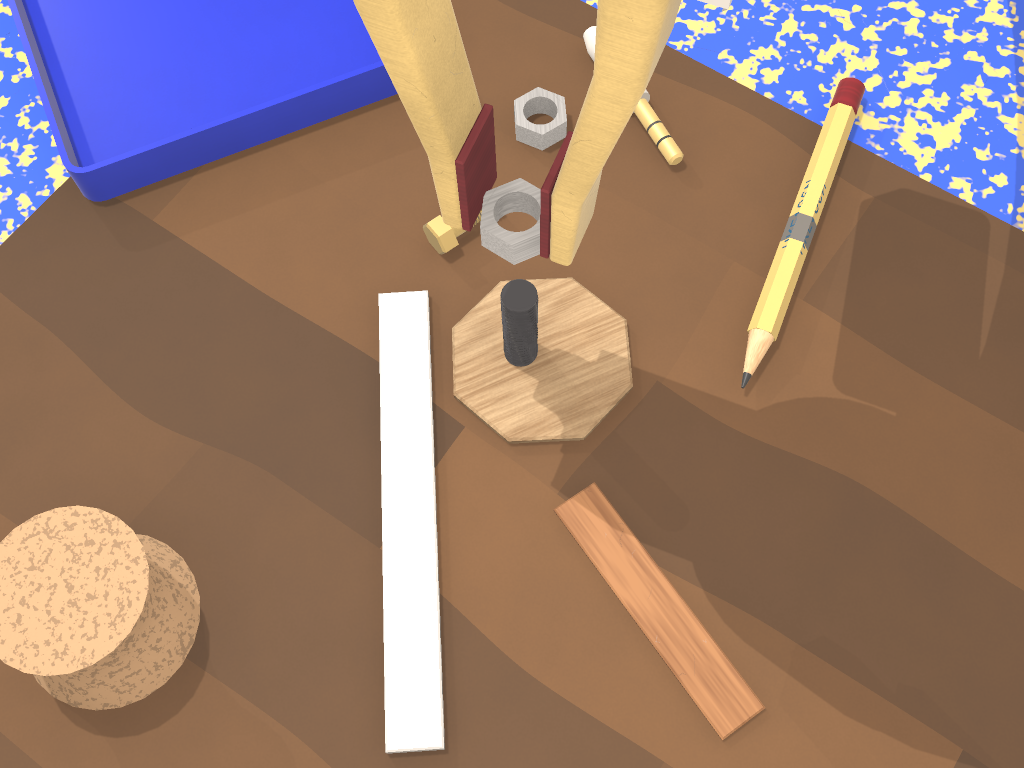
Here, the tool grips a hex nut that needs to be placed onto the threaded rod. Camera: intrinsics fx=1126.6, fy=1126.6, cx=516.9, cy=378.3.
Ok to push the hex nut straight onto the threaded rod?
Yes. It's lined up and straight, so push it straight on.
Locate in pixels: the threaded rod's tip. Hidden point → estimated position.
[519, 294]
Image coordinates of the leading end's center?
[517, 231]
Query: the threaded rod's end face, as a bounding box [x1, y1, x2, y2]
[500, 278, 537, 310]
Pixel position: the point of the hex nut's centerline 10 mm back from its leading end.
[516, 212]
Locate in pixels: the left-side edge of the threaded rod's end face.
[500, 295]
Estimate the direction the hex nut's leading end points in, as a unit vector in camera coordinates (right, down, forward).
[0.01, 0.41, 0.91]
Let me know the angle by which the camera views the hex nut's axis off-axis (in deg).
32 degrees
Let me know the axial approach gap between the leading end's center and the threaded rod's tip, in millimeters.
38 mm
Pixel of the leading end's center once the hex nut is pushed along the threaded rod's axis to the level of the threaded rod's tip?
[519, 294]
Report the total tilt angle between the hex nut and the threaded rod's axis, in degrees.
0 degrees
